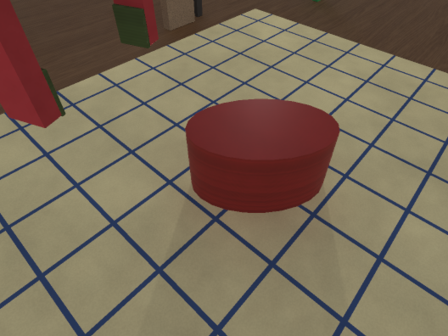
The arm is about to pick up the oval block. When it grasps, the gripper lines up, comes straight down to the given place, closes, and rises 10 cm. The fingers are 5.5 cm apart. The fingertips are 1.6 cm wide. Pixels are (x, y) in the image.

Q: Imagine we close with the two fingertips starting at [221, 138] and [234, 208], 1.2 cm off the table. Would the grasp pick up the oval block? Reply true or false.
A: true
